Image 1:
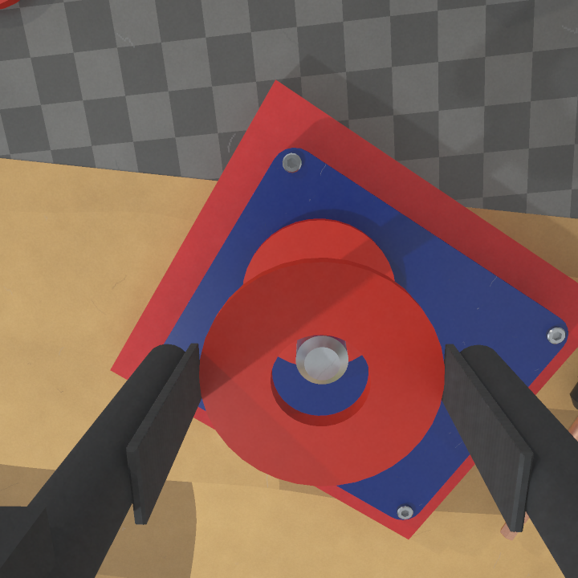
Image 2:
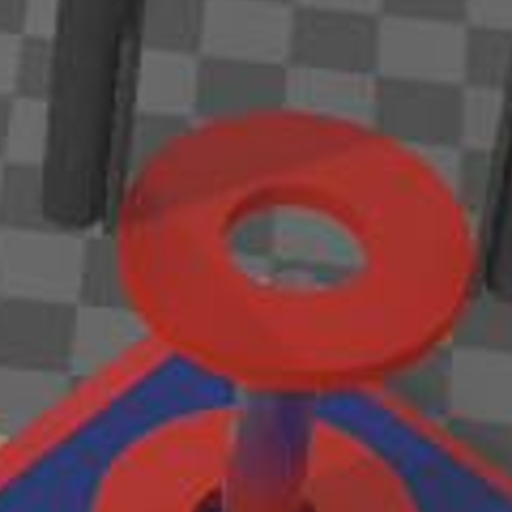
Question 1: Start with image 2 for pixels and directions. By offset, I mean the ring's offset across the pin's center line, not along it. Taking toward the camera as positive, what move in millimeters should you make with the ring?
1 mm
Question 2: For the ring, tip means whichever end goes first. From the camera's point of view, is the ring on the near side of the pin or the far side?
The far side.
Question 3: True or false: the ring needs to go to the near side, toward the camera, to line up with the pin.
True
